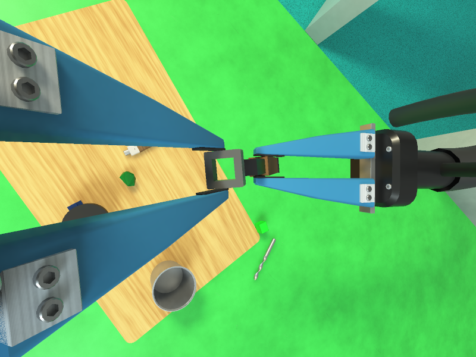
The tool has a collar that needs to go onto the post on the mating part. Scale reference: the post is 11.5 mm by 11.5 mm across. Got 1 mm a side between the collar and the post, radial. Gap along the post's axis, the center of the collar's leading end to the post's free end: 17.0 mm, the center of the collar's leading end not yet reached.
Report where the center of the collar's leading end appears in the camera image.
[226, 168]
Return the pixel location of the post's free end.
[248, 167]
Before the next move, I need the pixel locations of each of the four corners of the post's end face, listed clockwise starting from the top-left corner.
[240, 159], [256, 158], [257, 175], [241, 176]
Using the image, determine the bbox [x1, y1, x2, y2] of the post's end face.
[240, 158, 257, 176]
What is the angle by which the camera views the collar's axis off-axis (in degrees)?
13 deg
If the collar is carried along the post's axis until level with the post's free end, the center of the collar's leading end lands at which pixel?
[234, 168]
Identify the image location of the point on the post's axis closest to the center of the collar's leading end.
[243, 167]
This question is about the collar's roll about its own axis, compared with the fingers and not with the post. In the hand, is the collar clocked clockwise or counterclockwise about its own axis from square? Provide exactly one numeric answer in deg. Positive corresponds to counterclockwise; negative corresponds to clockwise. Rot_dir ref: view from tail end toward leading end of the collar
0
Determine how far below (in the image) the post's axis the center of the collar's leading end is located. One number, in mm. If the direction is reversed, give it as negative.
0.6
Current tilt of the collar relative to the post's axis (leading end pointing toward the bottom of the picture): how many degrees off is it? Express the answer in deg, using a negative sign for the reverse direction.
-1
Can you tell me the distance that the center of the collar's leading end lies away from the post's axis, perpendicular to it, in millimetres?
10.6 mm
